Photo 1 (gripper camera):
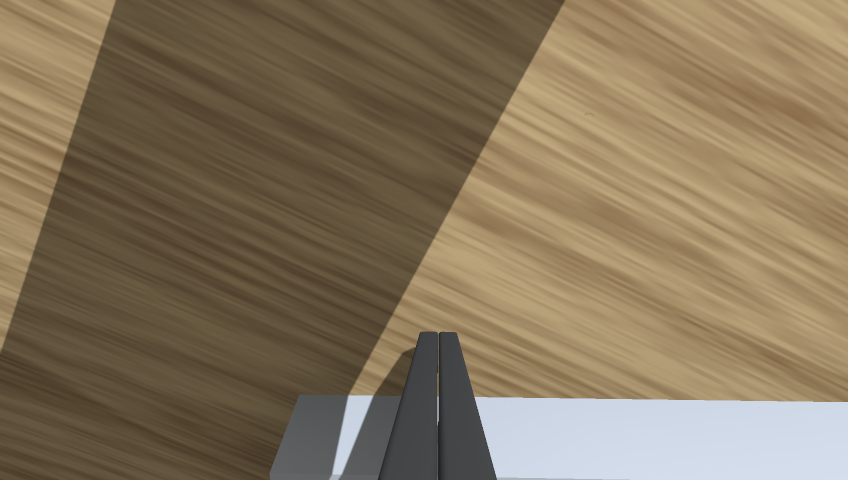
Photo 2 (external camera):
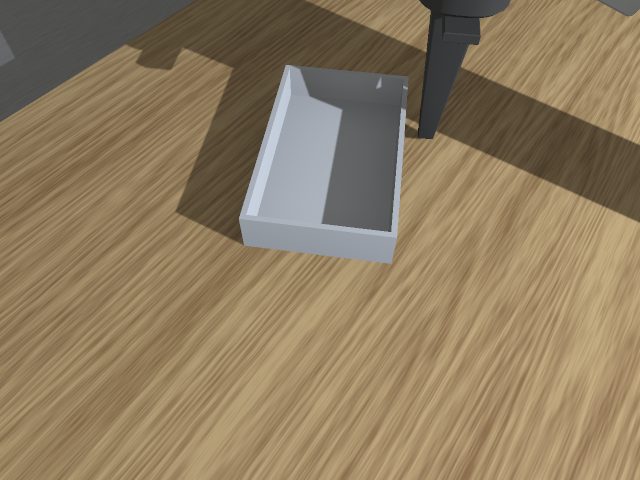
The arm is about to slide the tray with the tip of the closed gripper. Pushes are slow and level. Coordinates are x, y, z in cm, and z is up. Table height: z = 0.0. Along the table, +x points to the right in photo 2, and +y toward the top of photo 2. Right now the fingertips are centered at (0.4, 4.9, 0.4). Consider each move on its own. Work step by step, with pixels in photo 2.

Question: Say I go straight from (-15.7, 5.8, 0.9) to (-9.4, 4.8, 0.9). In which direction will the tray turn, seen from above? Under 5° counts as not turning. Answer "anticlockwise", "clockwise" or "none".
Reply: Center of mass: (332, 159)
Path: (228, 122) to (305, 130)
Looking along the push, its line passes 2.8 cm left of the center of mass.
Pushing on the left turns it clockwise.
Answer: clockwise

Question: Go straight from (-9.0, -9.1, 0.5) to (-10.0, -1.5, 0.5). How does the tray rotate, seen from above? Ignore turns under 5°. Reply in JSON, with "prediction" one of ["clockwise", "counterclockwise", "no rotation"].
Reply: Center of mass: (332, 159)
Path: (308, 282) to (296, 194)
Looking along the push, its line passes 3.2 cm left of the center of mass.
Pushing on the left turns it clockwise.
Answer: {"prediction": "clockwise"}

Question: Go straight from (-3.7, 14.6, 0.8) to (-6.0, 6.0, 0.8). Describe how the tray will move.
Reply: Center of mass: (332, 159)
Path: (369, 60) to (347, 122)
Looking along the push, its line passes 0.1 cm left of the center of mass.
That leaves almost no lever to turn it.
Answer: It slides along with almost no turn.
